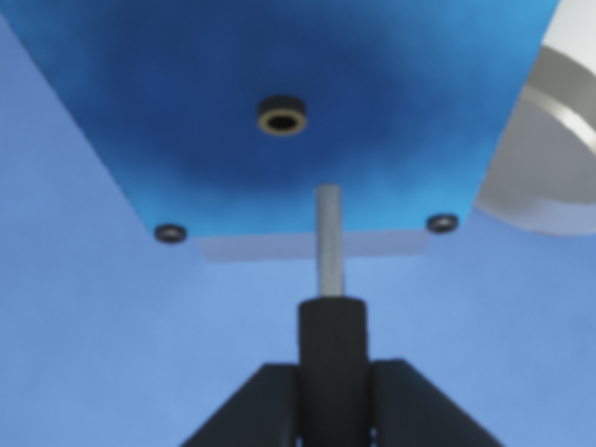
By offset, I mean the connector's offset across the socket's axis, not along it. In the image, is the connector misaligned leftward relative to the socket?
No
